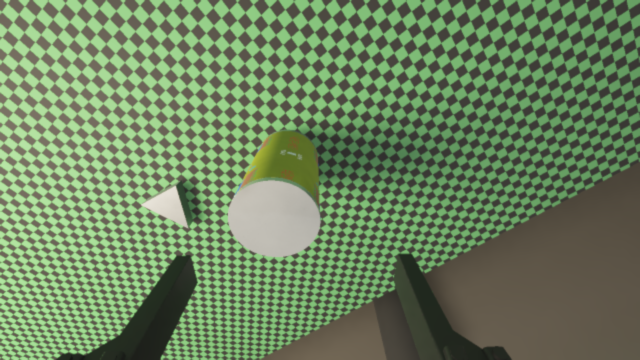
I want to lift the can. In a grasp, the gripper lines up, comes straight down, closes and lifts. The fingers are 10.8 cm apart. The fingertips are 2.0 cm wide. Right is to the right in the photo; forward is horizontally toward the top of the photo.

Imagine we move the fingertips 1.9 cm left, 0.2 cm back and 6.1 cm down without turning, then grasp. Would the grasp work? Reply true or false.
true

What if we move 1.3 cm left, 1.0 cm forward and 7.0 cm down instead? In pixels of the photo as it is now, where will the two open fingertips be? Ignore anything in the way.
[211, 190] and [355, 190]

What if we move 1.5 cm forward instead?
[188, 246] and [399, 245]

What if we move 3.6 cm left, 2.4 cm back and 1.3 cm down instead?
[152, 283] and [327, 281]

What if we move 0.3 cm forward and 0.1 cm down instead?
[193, 264] and [395, 262]

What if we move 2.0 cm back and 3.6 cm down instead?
[221, 252] and [378, 250]

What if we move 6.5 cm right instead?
[315, 267] and [512, 265]

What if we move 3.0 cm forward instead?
[181, 222] and [403, 221]

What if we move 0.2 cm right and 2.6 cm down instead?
[214, 238] and [387, 236]
